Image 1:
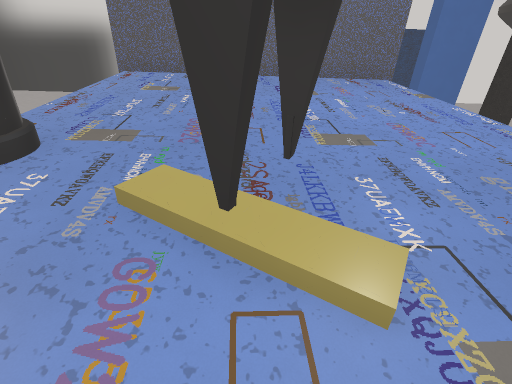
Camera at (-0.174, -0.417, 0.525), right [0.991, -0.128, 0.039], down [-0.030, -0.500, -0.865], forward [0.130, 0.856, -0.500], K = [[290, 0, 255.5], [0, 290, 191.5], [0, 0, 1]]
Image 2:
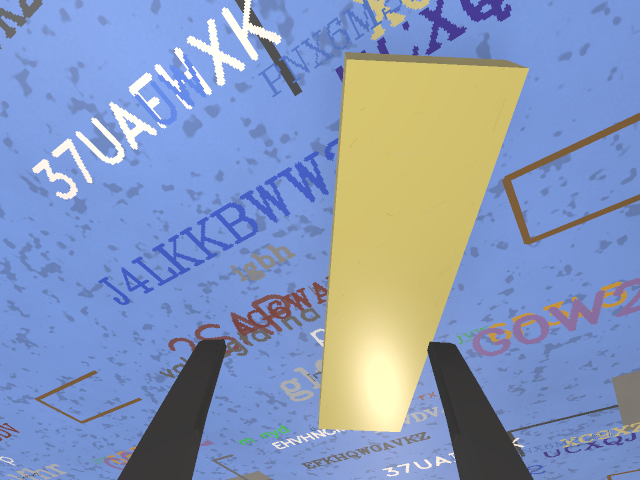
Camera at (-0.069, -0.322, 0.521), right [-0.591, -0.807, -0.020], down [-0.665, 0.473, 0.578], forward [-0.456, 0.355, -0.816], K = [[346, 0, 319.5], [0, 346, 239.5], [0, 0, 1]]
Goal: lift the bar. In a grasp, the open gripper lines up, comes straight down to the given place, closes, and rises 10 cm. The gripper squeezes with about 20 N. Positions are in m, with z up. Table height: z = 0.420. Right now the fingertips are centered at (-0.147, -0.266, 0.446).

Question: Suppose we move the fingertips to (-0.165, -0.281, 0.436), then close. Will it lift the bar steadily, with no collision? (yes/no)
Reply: no

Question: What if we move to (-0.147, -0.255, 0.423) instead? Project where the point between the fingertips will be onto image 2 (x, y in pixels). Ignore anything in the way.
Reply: (304, 306)

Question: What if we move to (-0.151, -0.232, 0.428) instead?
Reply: (266, 344)

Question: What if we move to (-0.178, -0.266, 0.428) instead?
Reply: (370, 349)

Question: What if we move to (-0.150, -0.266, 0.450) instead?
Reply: (332, 358)

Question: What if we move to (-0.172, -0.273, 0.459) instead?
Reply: (387, 407)
